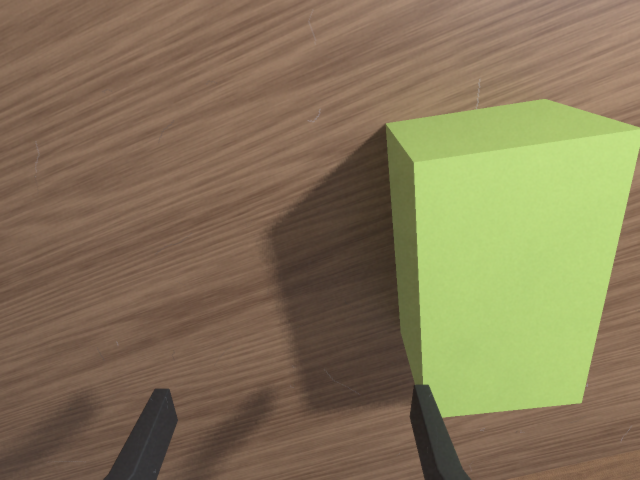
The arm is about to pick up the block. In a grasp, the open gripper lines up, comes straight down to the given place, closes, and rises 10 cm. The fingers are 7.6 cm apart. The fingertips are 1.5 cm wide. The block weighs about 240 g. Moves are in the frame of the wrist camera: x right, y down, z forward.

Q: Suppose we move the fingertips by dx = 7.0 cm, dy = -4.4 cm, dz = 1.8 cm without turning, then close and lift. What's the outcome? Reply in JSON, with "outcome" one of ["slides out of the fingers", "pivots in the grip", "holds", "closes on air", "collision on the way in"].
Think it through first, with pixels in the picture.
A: Open fingertips: (382, 264) and (591, 261)
Their height above the table: 2.3 cm
Way in: clear.
The fingers overlap it by 2.5 cm from their tips.
Width at the pads: 5.8 cm
Once gripped, the pads press on it about 5° from head-on.
Weight: about 240 g
Center of mass: (483, 262), 0.1 cm horizontally from the middle of where it's gripped
The pads can hold that.
Answer: {"outcome": "holds"}

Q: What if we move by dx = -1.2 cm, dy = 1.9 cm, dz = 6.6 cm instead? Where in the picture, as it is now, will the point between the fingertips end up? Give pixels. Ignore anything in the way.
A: (276, 386)
